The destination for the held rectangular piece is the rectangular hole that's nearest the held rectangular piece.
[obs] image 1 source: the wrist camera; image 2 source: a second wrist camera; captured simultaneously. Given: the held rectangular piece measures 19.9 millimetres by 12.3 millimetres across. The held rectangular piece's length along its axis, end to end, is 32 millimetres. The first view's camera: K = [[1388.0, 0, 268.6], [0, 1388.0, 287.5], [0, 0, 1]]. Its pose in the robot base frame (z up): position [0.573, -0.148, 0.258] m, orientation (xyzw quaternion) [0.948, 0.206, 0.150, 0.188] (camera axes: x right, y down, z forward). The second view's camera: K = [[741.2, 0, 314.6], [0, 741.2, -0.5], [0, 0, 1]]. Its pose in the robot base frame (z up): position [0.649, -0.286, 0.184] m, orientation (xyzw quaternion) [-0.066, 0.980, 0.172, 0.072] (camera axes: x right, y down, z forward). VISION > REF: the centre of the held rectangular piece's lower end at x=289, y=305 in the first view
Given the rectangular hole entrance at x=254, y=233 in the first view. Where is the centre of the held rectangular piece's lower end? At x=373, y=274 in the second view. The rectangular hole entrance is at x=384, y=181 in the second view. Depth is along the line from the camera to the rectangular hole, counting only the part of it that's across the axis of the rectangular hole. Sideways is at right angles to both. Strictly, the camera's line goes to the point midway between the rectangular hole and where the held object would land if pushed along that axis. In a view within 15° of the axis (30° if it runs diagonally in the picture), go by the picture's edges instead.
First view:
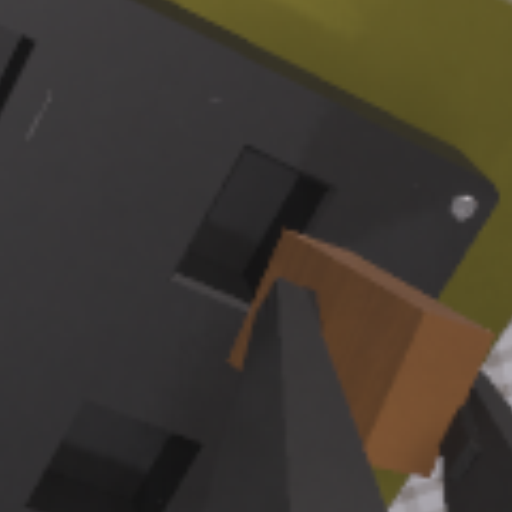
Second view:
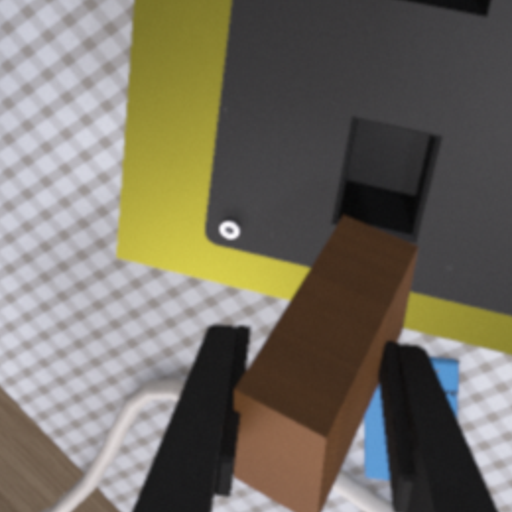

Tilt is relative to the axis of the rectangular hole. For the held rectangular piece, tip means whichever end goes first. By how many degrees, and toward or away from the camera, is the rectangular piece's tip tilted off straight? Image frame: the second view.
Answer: 10.2 degrees, toward the camera.
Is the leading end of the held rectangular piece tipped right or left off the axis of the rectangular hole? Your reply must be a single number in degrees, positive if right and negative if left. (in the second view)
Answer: +16.1
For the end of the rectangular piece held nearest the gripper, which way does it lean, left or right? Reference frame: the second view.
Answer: left
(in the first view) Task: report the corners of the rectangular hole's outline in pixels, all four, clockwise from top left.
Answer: x=247, y=151, x=330, y=191, x=259, y=311, x=177, y=275
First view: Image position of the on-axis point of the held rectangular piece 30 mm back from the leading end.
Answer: x=418, y=391
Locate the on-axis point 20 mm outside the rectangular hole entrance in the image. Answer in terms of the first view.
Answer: x=281, y=287
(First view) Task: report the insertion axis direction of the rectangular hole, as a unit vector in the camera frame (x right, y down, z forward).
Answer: [-0.21, -0.42, 0.88]
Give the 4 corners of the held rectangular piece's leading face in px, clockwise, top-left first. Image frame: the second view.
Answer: x=343, y=215, x=418, y=246, x=402, y=331, x=334, y=299
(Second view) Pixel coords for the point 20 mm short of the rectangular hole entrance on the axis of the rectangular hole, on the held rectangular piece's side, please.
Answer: x=375, y=248
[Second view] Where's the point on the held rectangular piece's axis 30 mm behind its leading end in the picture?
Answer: x=283, y=445
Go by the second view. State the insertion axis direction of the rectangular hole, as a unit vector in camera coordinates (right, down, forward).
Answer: [0.16, -0.33, 0.93]
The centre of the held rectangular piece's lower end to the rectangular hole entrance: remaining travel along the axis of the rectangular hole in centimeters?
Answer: 2.65 cm
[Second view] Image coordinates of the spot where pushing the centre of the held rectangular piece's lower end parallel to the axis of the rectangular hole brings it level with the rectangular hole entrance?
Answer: x=386, y=181
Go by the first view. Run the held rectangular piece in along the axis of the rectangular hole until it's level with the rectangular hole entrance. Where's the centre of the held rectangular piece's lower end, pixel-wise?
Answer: x=252, y=232
